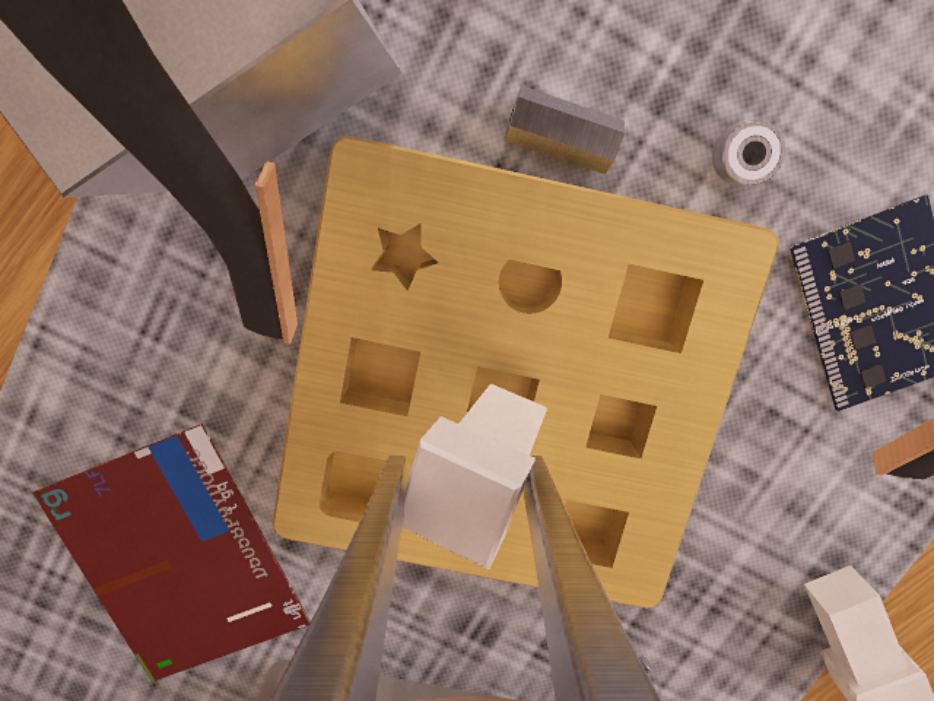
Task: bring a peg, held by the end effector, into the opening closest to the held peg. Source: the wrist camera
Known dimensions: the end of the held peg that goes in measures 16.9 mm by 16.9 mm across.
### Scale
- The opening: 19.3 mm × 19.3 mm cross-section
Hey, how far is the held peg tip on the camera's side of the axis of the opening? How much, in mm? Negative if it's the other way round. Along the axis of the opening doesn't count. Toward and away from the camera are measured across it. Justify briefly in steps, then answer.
Tip at [509, 421], opening at [501, 402]
Gap along the axis ≈ 17.2 mm
Pushed straight in, it lands at [506, 400]
Its miss has a component of 1.2 px nearer to the camera
Scale that way ≈ 3.1 px/mm
Offset = 1.2 / 3.1 = 0.4 mm
=> 0.4
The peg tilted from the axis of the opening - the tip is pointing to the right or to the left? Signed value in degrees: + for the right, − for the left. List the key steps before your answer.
Tip at [509, 421]
30 mm back along its center line: [476, 473]
If it were straight, that would be at [517, 467]
The difference has a component of 41.5 px to the left
At about 4.21 px/mm, that's 41.5 / 4.21 = 9.9 mm
Its back end leans asin(9.9 / 30) = 19° that way, so its tip points to the right
=> 19
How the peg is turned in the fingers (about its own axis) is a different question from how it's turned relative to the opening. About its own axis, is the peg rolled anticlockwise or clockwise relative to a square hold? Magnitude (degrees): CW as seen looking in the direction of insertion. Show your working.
Across its tip, its midline runs from [482, 409] to [537, 433]
Square in the fingers, that would run from [480, 416] to [539, 425]
So it's rolled about 17° clockwise
=> 17 degrees clockwise
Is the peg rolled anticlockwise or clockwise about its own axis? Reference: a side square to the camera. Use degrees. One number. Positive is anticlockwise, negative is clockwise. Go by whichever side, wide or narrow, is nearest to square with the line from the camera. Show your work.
Across its tip, its midline runs from [482, 409] to [537, 433]
Square to the camera, that would run from [484, 404] to [535, 437]
So it's rolled about 11° anticlockwise
=> 11
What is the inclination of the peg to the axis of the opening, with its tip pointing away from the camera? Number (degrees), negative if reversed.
-2
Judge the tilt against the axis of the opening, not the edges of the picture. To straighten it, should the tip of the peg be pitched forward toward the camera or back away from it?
The tip should be pitched back away from the camera.
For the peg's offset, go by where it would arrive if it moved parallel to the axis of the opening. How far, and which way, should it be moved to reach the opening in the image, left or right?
1.6 mm left
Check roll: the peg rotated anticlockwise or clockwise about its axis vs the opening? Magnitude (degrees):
5 degrees clockwise
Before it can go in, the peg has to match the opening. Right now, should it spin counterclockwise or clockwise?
counterclockwise
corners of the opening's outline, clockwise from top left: [477, 366], [539, 379], [525, 437], [463, 425]
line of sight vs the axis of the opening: 20 degrees
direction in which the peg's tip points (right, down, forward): [0.33, -0.31, 0.89]
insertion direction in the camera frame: [0.01, -0.25, 0.97]
